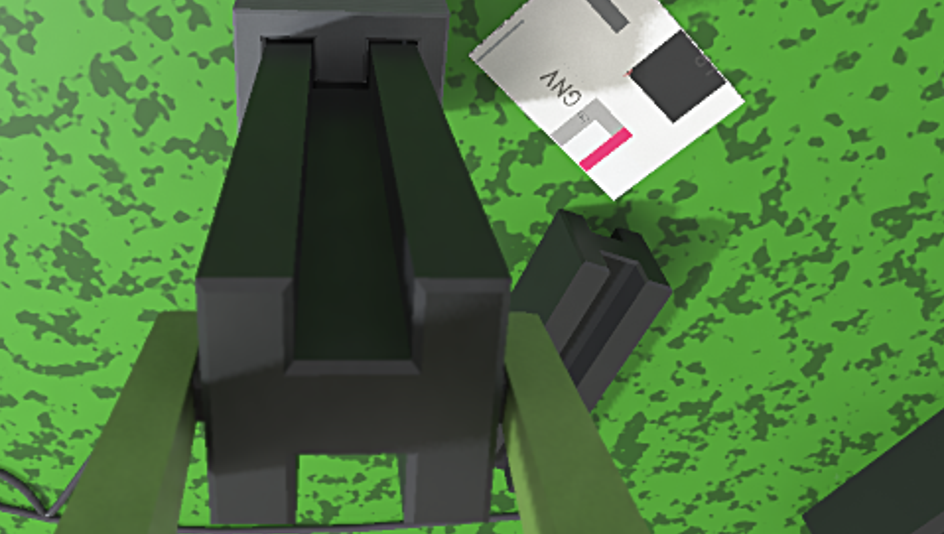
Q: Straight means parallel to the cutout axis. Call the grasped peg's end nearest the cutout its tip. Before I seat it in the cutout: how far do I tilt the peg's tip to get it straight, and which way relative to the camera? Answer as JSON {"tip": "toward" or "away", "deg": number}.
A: {"tip": "toward", "deg": 8}
